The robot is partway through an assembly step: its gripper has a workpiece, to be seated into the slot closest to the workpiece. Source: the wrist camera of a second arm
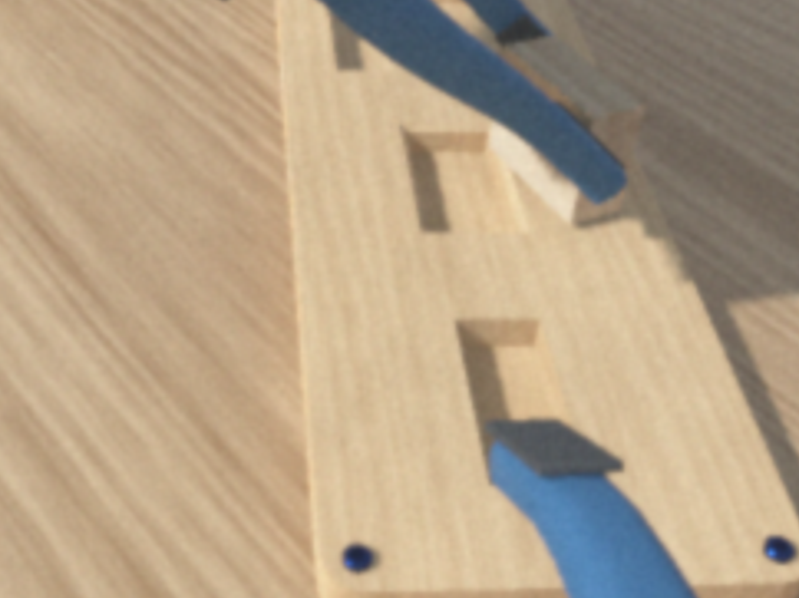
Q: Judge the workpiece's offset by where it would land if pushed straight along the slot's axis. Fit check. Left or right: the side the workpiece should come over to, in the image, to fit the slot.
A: Left
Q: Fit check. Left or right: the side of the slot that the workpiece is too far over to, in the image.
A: Right
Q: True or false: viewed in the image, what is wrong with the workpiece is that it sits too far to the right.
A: True
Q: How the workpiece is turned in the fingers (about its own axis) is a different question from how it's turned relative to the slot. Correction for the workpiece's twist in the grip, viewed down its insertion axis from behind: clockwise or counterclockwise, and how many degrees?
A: Clockwise 23°
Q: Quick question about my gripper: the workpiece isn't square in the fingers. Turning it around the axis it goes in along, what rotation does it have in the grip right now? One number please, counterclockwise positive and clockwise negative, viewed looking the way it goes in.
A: 23°
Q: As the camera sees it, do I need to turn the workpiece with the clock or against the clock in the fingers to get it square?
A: with
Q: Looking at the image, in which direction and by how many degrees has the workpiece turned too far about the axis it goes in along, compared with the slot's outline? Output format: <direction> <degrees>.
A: counterclockwise 23
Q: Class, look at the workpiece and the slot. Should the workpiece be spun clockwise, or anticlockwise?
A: clockwise
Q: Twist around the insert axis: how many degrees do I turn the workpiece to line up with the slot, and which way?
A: 23°, clockwise
